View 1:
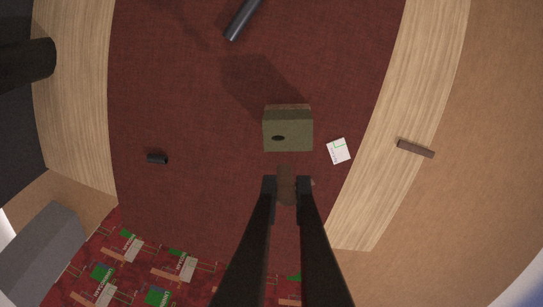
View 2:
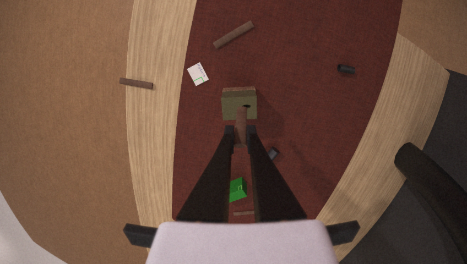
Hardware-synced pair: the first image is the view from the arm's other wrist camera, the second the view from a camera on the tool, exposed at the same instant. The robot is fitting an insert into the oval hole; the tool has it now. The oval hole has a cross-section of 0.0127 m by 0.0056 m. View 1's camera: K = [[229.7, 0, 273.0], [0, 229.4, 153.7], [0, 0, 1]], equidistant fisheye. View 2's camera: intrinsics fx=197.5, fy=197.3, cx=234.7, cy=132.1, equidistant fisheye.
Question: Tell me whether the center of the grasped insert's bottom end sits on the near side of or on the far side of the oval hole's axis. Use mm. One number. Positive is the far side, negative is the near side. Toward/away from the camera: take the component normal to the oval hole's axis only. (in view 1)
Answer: +9.8
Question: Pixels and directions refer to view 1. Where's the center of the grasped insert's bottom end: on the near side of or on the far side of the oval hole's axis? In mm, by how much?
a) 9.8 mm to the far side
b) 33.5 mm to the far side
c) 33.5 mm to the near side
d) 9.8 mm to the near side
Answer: a
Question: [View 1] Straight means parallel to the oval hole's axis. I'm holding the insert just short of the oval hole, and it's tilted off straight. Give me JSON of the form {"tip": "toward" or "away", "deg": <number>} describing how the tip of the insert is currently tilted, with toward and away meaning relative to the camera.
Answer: {"tip": "away", "deg": 11}
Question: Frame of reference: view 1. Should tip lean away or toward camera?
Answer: toward
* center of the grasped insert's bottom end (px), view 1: (283, 166)
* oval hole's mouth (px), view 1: (277, 138)
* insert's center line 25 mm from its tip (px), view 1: (284, 176)
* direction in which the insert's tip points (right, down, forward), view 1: [0.02, -0.25, 0.97]
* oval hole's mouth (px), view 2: (246, 106)
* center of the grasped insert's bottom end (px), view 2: (242, 108)
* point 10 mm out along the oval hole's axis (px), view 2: (246, 109)
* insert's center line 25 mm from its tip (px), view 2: (241, 119)
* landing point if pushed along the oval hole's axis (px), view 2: (241, 99)
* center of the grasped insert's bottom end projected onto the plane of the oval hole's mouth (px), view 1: (284, 148)
